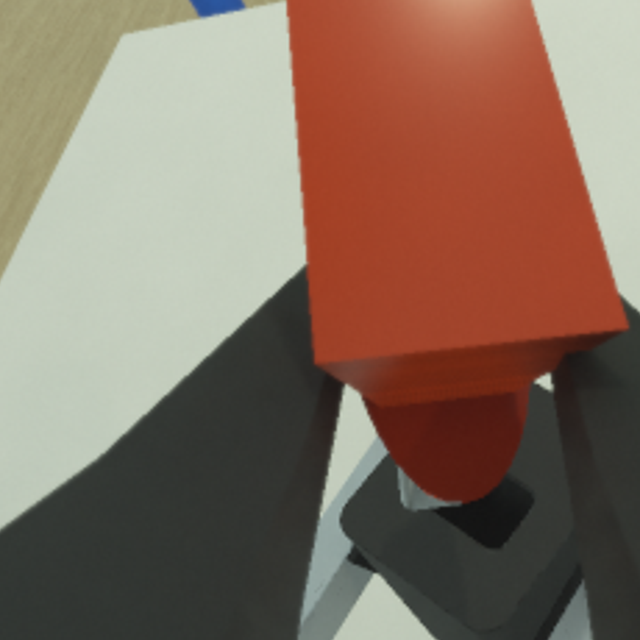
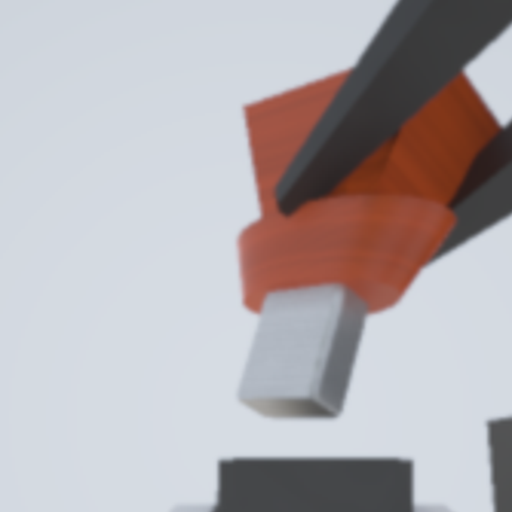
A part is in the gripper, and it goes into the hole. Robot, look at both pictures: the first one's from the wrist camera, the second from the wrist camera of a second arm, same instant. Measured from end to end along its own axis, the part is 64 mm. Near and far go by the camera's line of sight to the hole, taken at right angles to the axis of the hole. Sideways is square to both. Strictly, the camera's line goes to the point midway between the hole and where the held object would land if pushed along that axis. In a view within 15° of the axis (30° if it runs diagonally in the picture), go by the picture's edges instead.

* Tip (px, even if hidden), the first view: (428, 447)
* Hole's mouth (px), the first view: (466, 490)
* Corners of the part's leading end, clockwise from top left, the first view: (389, 394), (451, 387), (470, 502), (404, 511)
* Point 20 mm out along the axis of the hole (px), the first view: (424, 423)
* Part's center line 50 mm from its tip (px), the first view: (433, 226)
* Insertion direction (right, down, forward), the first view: [0.29, 0.63, 0.72]
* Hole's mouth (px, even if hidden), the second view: (306, 463)
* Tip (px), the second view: (286, 408)
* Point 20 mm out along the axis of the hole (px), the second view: (305, 353)
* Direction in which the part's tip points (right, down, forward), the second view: [-0.26, 0.92, -0.29]
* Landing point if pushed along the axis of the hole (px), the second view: (286, 463)
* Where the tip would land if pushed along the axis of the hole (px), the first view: (449, 479)
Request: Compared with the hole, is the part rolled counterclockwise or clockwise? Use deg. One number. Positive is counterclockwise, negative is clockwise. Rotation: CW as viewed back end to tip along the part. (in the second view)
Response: -42
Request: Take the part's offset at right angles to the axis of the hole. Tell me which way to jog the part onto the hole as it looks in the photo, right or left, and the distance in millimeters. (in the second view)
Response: Right, 3 millimeters
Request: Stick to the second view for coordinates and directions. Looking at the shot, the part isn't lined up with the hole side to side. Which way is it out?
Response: Left
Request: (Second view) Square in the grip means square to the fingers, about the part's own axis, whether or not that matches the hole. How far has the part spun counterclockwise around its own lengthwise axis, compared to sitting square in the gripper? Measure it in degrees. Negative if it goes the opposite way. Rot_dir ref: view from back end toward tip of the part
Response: +9
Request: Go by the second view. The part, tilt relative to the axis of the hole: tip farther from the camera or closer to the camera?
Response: Closer
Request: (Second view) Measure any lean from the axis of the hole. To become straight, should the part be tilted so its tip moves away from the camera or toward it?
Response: It should be tilted so its tip moves away from the camera.
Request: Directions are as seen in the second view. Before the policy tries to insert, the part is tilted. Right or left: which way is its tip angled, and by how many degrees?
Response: Left, 15 degrees
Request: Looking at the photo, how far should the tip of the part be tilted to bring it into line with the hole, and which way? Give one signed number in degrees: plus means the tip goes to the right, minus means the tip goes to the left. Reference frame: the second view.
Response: 15°
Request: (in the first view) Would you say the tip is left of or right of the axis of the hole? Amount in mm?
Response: Left, 1 mm
